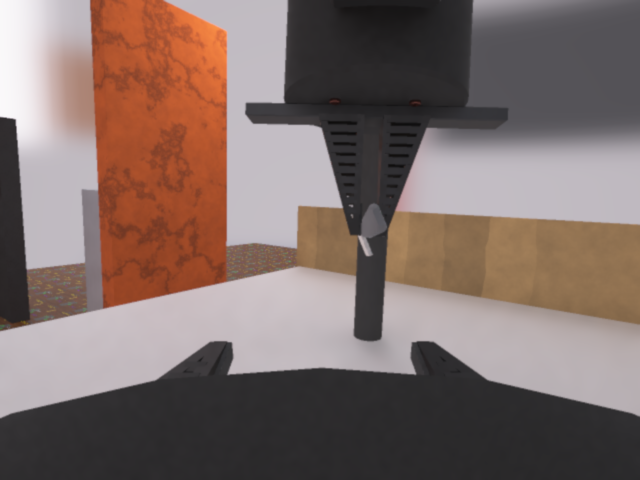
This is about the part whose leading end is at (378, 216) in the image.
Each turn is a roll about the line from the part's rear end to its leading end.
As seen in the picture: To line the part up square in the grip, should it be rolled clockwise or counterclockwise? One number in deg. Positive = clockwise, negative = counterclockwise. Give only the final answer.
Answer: 25

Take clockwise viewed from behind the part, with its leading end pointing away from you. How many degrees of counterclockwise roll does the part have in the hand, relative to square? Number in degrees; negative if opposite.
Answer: -25

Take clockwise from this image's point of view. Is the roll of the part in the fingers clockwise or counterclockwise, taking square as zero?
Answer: counterclockwise

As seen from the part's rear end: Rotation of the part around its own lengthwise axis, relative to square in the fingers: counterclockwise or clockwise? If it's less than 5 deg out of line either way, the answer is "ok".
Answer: clockwise
